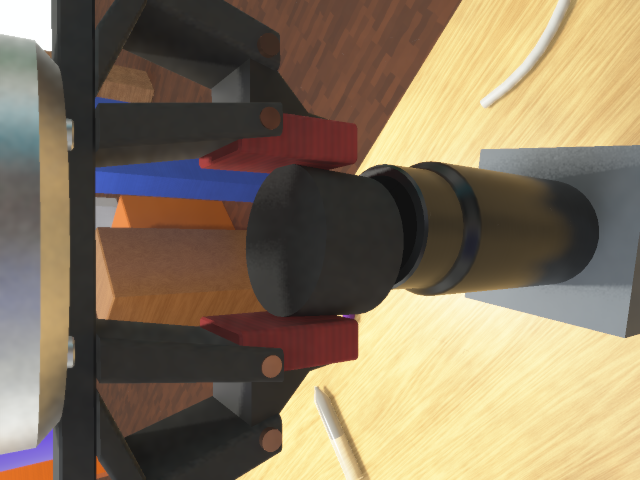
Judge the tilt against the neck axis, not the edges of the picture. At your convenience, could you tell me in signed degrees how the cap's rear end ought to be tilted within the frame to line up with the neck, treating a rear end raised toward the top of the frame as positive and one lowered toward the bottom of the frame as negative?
-3.1°

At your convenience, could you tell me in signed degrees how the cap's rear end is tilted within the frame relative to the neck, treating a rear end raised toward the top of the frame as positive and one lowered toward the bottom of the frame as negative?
+3.1°

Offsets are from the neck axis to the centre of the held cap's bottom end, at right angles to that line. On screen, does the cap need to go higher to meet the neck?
Yes

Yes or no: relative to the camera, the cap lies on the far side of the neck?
Yes

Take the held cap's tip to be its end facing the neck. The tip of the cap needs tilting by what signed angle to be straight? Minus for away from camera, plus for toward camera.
-2.1°

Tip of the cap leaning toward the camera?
Yes

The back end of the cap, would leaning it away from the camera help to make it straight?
No
